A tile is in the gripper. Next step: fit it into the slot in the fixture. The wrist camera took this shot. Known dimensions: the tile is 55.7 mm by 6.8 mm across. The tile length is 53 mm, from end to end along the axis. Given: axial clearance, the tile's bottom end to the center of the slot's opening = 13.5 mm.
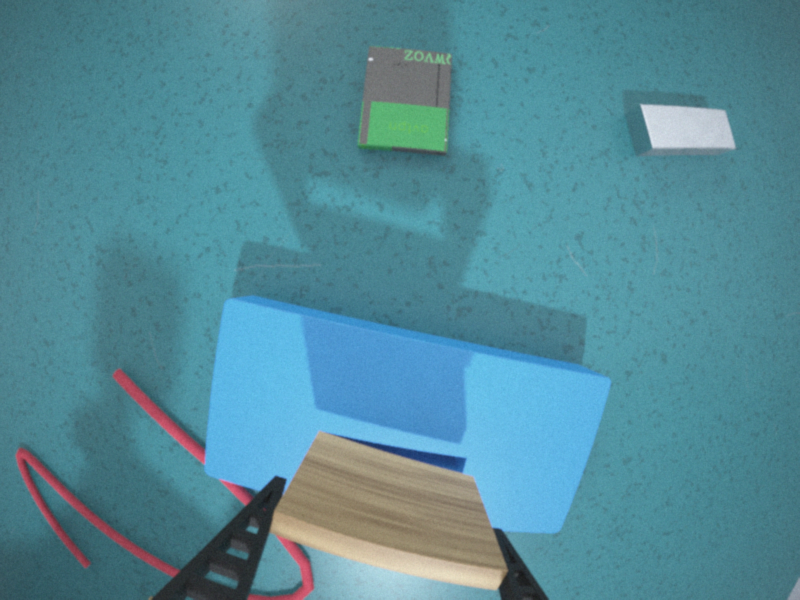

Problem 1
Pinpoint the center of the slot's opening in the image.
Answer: (393, 455)
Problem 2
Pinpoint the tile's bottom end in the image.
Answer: (394, 463)
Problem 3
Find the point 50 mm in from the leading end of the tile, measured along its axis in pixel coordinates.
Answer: (390, 550)
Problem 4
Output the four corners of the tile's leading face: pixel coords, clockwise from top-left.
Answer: (319, 430), (473, 475), (466, 491), (314, 447)
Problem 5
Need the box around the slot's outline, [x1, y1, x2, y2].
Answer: [318, 431, 466, 474]
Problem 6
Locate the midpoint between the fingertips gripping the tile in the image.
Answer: (391, 513)
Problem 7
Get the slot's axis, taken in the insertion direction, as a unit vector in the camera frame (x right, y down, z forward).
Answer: [-0.05, -0.05, 1.00]
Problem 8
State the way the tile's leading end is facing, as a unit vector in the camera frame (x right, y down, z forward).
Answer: [0.00, -0.04, 1.00]
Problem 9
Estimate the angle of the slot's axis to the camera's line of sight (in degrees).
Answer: 25°
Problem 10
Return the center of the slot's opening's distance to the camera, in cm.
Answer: 15.7 cm
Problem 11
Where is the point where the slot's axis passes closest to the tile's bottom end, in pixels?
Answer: (394, 470)
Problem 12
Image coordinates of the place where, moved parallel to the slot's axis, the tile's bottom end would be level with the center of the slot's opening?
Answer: (393, 448)
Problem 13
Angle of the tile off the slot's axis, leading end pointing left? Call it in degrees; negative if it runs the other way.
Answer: -3
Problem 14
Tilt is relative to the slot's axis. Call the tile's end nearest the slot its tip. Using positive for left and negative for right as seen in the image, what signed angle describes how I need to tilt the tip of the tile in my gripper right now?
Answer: 3°
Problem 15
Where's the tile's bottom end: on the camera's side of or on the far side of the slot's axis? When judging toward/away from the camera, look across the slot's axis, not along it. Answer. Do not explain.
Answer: camera's side
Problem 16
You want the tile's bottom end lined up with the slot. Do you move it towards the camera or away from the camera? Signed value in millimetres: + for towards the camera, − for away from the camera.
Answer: -2.8
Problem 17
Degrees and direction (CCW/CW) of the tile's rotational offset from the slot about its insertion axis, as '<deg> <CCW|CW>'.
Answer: 6 CW
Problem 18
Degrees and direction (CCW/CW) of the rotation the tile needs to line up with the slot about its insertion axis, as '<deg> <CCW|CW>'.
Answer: 6 CCW
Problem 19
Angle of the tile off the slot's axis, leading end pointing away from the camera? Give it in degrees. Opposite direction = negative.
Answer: 1
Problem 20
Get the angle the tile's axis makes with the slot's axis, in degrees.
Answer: 3°
